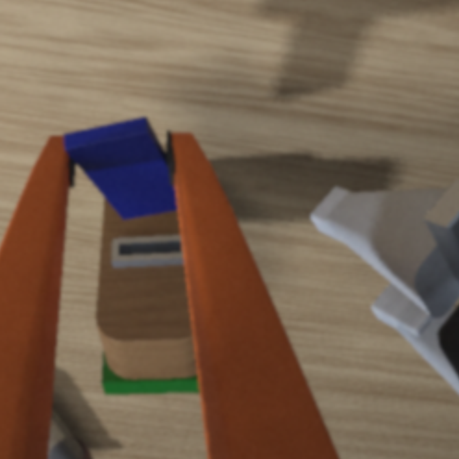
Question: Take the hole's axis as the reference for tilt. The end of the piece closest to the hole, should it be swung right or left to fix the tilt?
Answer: It should be swung left.
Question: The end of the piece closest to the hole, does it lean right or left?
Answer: It leans right.
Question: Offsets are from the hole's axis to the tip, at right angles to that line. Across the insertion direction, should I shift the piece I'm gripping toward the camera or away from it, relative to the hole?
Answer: I should shift it away from the camera.
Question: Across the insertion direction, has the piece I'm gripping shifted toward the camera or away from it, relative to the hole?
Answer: It has shifted toward the camera.
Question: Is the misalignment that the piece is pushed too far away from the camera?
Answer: No
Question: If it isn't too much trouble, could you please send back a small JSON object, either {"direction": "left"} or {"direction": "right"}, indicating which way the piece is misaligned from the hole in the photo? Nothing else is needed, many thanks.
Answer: {"direction": "right"}
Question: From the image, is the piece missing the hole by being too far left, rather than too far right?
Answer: No
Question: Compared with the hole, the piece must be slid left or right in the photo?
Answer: Left
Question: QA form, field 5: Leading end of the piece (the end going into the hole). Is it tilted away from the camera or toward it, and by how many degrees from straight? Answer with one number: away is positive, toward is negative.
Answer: 19°
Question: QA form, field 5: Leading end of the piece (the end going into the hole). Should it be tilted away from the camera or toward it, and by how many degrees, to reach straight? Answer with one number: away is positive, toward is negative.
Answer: -19°
